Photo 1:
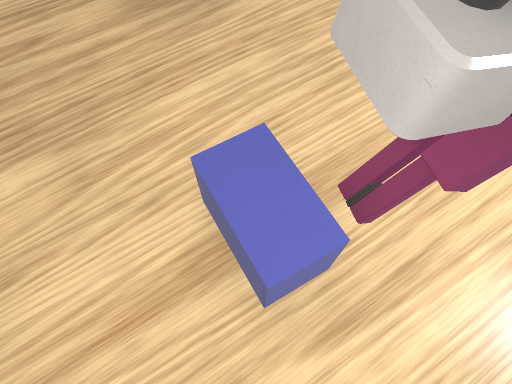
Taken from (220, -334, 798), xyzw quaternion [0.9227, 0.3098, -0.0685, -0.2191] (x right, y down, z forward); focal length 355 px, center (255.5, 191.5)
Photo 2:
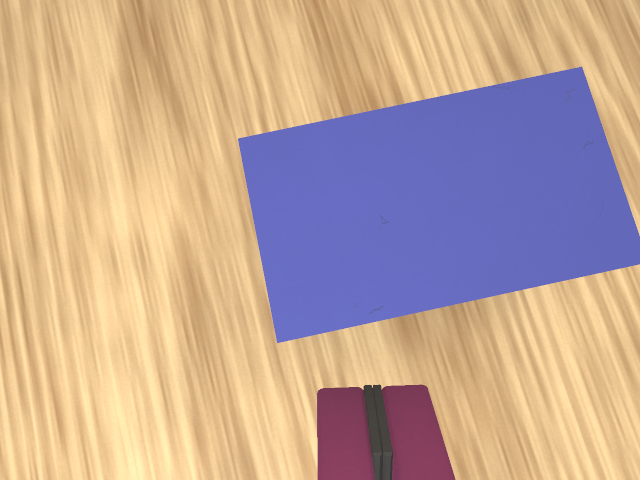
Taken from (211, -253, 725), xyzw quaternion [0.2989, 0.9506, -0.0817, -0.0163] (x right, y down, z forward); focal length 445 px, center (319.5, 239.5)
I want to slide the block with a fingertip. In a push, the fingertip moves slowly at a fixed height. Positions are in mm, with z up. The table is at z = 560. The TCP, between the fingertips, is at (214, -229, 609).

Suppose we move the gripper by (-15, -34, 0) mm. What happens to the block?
It slides, and turns clockwise by about 20° (seen from above).

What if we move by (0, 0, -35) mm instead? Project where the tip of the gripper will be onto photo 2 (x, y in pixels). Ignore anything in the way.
(361, 382)

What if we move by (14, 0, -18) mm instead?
(326, 420)

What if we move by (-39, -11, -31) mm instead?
(438, 286)

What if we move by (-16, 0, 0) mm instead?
(424, 365)
